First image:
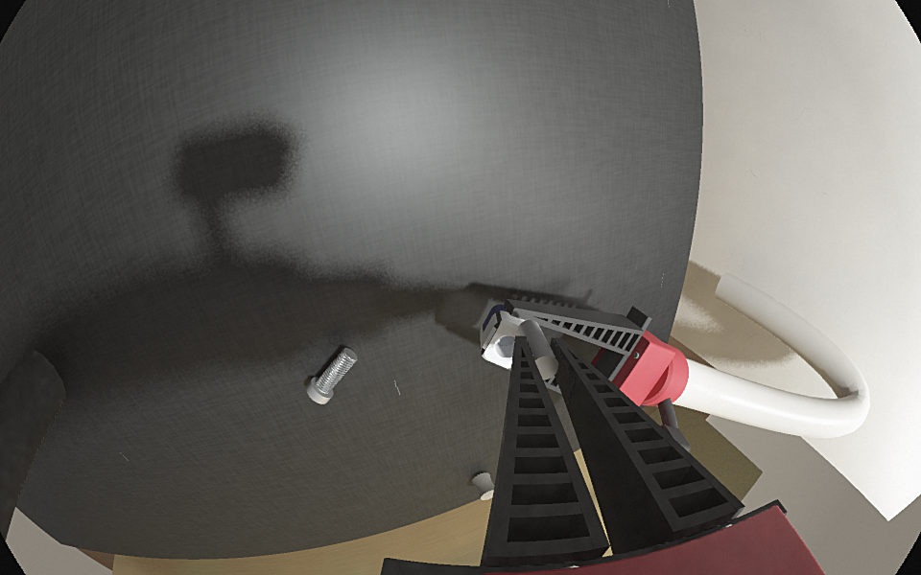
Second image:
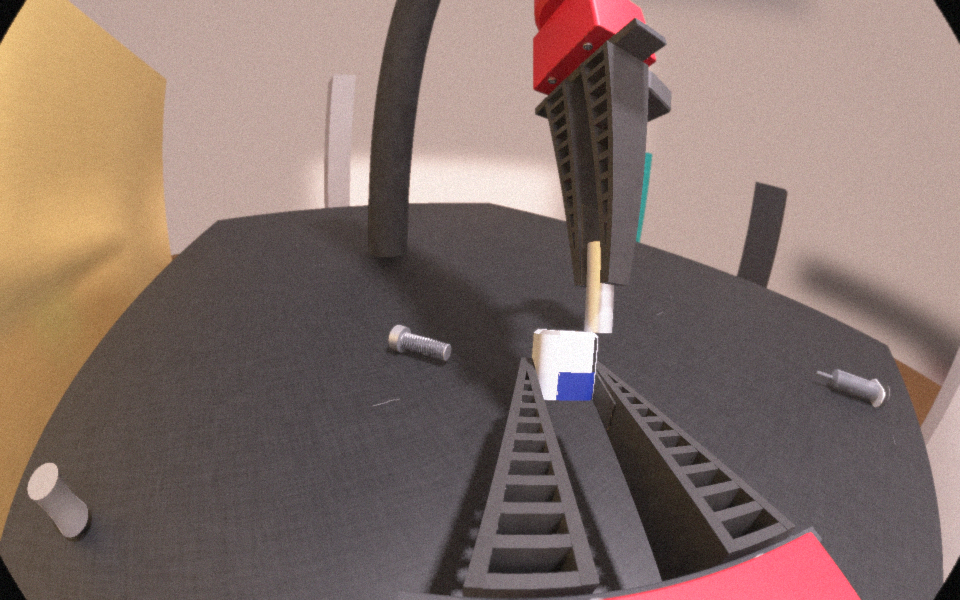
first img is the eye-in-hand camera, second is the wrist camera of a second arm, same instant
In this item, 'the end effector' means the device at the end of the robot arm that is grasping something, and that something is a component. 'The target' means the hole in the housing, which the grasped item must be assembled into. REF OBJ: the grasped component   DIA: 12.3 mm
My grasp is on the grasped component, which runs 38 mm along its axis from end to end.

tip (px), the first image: (528, 330)
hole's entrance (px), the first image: (507, 348)
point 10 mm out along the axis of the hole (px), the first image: (509, 356)
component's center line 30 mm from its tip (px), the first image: (540, 358)
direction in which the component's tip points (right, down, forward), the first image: [0.00, -0.31, 0.95]
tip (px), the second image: (597, 332)
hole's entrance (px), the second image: (563, 330)
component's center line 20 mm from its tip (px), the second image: (600, 285)
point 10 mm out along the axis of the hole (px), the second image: (565, 308)
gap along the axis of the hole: 0 mm
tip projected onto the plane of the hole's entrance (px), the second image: (597, 332)
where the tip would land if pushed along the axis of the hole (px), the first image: (528, 330)

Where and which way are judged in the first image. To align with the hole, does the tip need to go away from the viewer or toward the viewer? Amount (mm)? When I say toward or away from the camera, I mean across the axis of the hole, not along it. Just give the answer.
away, 7 mm

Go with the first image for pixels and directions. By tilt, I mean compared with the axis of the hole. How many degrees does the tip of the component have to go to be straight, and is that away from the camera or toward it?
2.1°, away from the camera

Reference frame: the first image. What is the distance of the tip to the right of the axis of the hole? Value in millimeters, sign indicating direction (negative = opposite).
13

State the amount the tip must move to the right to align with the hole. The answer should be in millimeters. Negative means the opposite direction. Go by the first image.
-13
